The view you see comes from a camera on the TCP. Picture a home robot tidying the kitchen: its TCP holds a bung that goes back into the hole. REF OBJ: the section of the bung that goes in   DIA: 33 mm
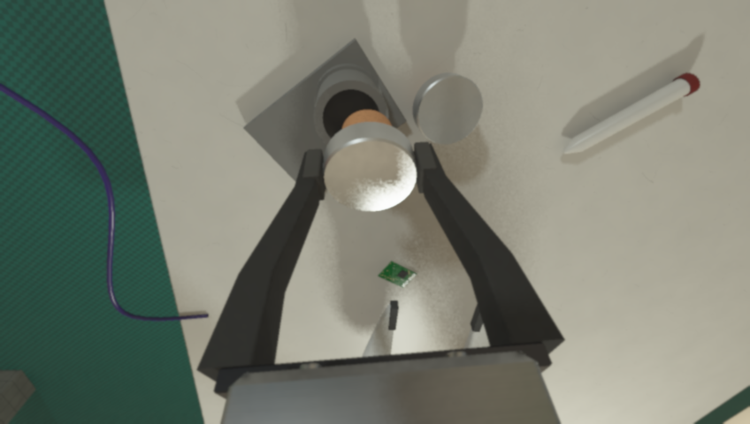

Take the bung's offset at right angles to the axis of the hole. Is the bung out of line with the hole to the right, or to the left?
right

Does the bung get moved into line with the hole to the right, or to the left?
left

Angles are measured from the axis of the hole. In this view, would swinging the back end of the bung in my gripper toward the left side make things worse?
Yes

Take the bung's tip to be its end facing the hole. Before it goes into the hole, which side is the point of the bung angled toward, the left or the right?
It's angled toward the right.

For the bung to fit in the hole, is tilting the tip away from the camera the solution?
Yes

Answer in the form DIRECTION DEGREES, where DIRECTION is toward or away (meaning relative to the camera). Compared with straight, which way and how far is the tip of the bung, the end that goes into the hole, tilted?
toward 14

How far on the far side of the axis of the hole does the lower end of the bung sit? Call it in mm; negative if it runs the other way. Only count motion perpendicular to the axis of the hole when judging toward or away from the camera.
7.5
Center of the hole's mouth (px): (351, 119)
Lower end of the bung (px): (367, 133)
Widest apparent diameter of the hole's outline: 58 px
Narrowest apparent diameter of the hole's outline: 57 px
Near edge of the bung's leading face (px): (361, 110)
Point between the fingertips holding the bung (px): (369, 158)
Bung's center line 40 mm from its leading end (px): (370, 178)
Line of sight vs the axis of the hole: 16°
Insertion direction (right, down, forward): [-0.12, -0.53, 0.84]
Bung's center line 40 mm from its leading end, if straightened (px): (375, 160)
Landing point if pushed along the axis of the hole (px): (366, 129)
